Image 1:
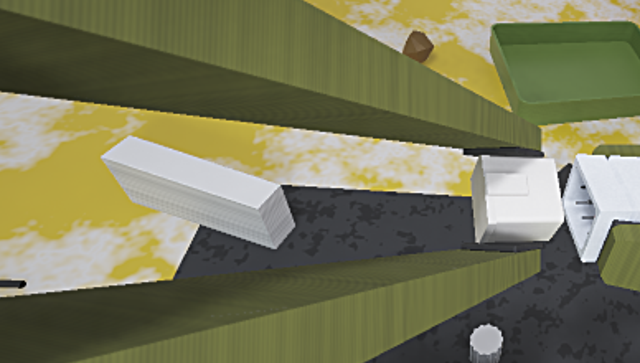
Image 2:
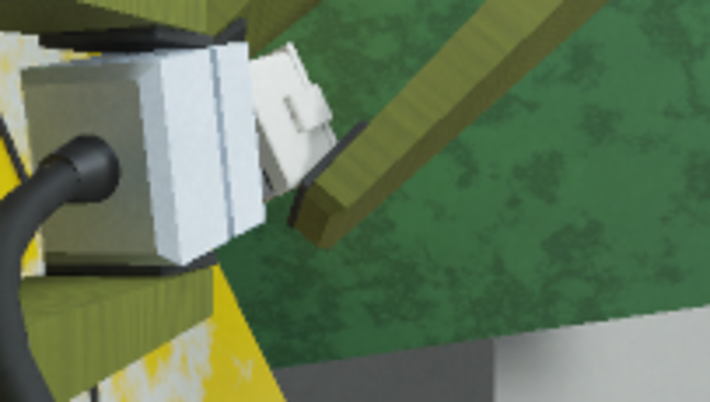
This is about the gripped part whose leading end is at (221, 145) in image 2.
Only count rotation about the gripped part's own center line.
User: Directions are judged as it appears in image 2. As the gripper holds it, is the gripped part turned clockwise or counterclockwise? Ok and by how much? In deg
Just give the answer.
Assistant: clockwise, 26.9°

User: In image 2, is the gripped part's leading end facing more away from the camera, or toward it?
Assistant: toward
